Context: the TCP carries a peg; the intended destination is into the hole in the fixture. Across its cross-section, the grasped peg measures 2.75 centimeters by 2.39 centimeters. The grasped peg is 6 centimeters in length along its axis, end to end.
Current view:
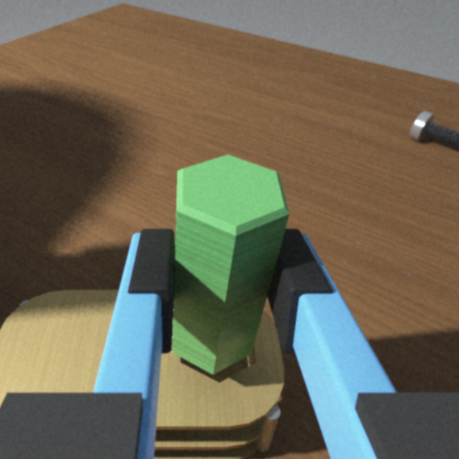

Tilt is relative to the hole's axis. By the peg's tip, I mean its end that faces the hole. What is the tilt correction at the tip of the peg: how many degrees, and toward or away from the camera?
2° toward the camera
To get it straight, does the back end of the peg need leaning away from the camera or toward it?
Away from the camera
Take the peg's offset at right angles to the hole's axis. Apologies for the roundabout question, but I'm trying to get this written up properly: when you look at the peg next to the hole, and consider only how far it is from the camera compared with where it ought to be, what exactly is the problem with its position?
It's too close to the camera
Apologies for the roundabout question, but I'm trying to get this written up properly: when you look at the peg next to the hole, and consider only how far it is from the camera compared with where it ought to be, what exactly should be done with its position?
Move it farther from the camera
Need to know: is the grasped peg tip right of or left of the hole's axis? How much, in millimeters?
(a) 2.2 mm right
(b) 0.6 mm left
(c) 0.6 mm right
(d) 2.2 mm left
d
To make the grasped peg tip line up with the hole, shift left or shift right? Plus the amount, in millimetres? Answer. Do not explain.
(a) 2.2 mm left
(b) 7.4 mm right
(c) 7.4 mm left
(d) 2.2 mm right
d
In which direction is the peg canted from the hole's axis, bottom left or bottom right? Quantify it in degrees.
left, 2°
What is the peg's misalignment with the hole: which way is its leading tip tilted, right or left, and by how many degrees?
Left, 2 degrees
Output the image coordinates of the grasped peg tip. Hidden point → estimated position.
(210, 335)
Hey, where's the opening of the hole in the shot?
(217, 343)
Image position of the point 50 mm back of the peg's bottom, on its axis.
(227, 219)
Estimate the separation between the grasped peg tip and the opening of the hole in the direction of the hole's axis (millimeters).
8.9 mm
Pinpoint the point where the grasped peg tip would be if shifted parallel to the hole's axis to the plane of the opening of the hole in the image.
(209, 351)
